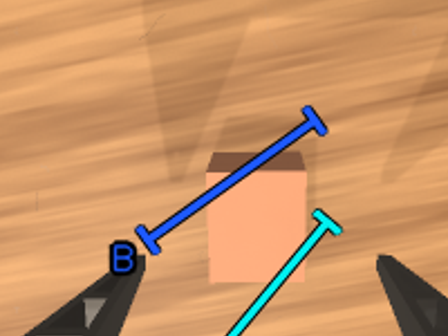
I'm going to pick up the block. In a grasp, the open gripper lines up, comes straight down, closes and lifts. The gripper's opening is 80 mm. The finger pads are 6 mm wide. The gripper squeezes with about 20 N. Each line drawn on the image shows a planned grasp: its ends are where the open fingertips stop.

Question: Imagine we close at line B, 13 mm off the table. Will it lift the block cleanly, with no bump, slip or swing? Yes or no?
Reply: No
